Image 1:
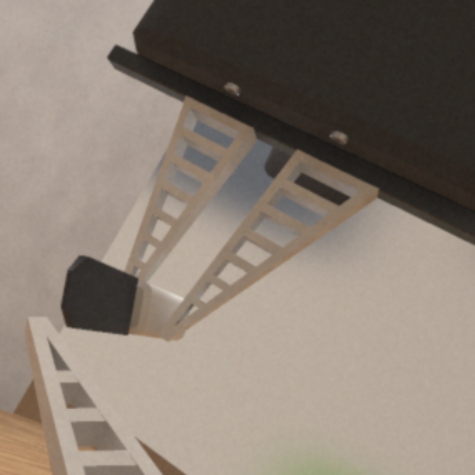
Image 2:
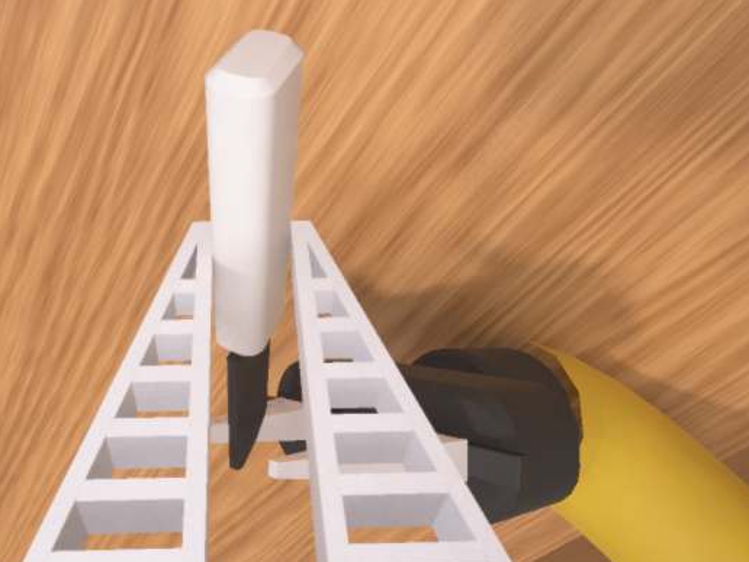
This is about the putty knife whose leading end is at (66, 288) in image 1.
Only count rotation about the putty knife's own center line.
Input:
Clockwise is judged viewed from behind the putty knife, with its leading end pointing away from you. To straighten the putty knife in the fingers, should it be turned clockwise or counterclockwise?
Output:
counterclockwise
